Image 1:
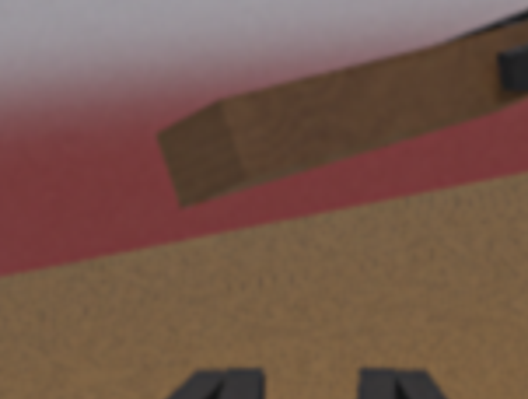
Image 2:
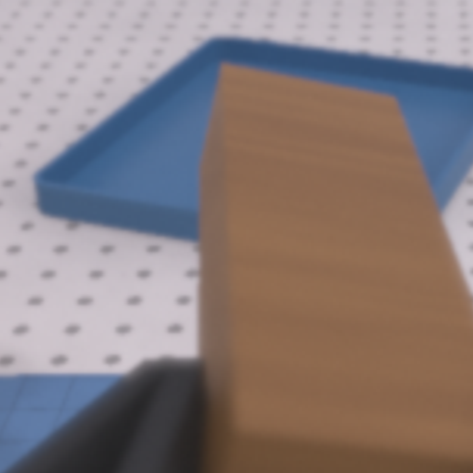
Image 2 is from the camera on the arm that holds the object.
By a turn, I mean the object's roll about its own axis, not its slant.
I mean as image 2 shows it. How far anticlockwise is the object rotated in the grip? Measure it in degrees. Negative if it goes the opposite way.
-16

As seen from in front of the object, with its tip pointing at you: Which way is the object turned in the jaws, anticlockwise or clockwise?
anticlockwise

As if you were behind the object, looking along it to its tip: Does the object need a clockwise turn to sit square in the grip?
no

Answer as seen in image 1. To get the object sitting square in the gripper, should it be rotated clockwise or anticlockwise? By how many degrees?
clockwise, 16°
